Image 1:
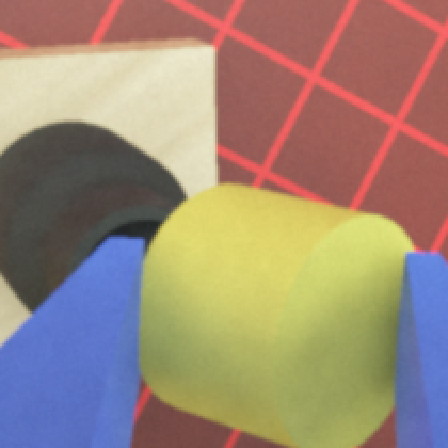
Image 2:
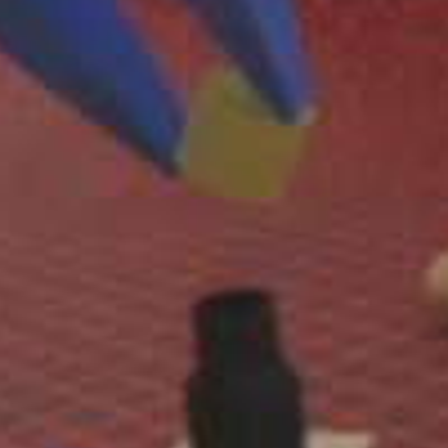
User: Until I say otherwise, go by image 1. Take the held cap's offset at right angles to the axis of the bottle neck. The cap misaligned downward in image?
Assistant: No
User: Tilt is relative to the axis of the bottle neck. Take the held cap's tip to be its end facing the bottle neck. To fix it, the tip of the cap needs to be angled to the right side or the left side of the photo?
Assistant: It needs to be angled to the right side.
